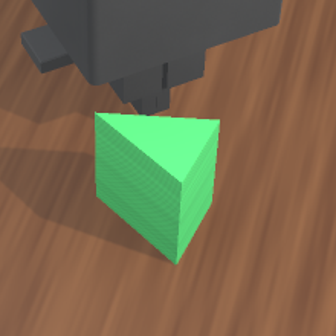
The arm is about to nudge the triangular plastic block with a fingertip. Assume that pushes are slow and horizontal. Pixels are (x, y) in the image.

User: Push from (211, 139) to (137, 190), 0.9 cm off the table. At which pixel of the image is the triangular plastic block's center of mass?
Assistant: (162, 180)

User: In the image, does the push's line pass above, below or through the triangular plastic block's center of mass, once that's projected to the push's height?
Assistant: Above it

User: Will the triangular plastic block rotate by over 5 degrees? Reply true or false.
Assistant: true
